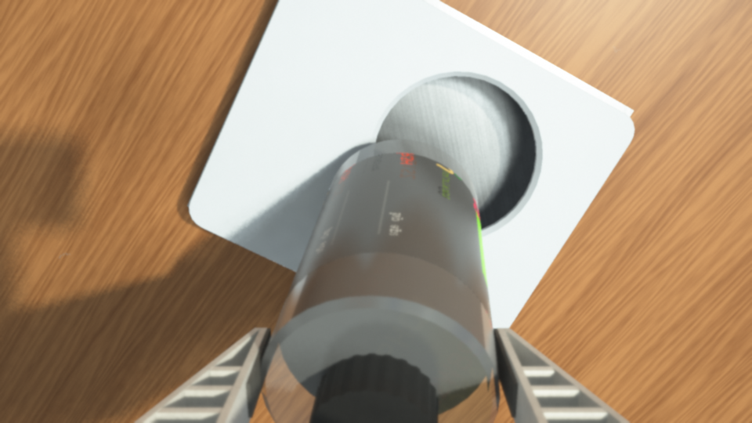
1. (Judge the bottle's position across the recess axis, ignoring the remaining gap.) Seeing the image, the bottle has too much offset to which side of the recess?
The left
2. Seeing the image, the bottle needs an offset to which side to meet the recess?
The right
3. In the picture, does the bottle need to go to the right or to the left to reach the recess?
It needs to go to the right.
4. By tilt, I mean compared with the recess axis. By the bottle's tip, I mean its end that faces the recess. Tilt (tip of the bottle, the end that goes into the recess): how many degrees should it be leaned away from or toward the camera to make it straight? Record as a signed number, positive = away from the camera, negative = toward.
8°
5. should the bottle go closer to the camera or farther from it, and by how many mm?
closer to the camera, 10.4 mm
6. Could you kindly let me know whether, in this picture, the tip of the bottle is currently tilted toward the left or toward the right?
The tip is tilted toward the right.
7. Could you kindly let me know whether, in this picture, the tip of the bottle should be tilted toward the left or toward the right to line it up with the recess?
The tip should be tilted toward the left.
